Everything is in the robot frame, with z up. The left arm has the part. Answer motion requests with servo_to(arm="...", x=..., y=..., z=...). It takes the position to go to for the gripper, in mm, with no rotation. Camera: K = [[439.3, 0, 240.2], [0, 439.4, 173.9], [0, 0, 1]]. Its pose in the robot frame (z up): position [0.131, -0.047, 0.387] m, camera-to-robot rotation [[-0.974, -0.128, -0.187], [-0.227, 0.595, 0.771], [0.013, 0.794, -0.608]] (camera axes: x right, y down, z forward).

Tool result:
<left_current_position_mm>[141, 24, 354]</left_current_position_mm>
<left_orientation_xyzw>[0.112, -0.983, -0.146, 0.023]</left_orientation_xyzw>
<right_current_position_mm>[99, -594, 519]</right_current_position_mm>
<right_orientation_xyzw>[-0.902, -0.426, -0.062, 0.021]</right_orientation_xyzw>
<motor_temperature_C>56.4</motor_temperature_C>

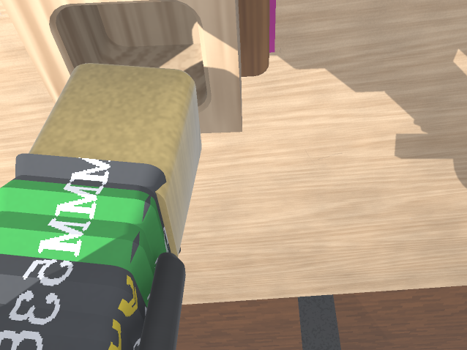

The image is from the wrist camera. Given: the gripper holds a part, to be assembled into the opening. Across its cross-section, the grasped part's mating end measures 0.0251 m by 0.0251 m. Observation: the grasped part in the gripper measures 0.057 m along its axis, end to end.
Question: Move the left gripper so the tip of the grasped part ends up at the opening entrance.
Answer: servo_to(arm="left", x=143, y=17, z=348)

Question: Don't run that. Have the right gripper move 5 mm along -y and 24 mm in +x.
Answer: servo_to(arm="right", x=123, y=-599, z=519)
